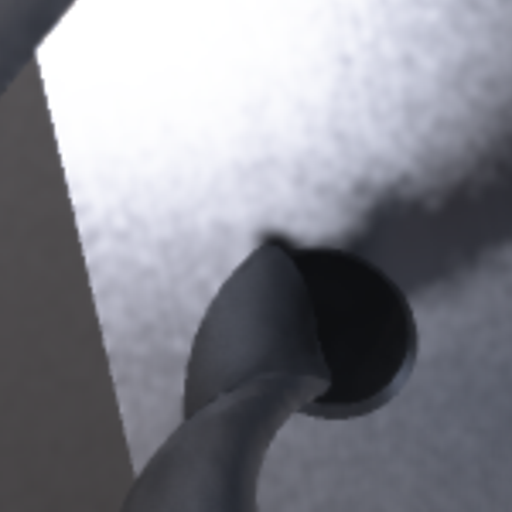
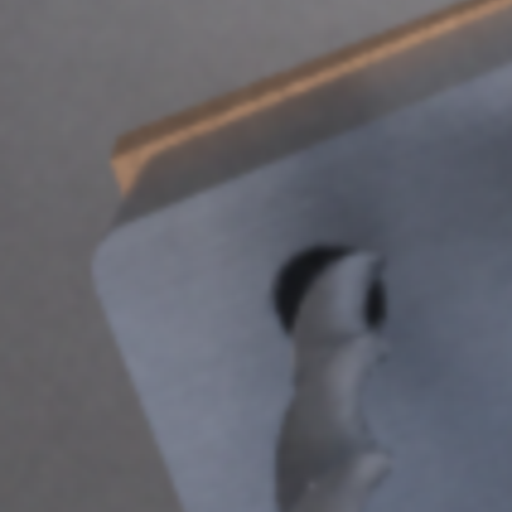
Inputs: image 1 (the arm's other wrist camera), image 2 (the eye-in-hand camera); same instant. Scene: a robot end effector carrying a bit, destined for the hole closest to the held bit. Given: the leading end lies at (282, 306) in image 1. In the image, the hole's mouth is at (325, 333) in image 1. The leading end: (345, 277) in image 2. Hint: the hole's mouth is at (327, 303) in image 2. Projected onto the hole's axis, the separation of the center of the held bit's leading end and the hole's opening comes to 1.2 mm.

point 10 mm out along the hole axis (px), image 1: (294, 422)
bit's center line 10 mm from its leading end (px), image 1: (249, 397)
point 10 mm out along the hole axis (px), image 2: (326, 347)
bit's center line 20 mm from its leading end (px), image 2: (339, 373)
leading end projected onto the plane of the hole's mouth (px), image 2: (345, 273)
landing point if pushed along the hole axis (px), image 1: (286, 297)
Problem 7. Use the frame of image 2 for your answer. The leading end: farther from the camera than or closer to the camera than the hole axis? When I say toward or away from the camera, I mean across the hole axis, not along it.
closer
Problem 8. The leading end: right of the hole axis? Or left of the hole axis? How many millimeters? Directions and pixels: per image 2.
1.4 mm right
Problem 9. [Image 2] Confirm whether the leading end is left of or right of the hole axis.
right
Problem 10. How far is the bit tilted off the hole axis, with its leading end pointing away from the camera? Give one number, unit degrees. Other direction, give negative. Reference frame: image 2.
-1
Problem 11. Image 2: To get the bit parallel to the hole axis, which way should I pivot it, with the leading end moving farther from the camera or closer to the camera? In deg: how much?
1 degree farther
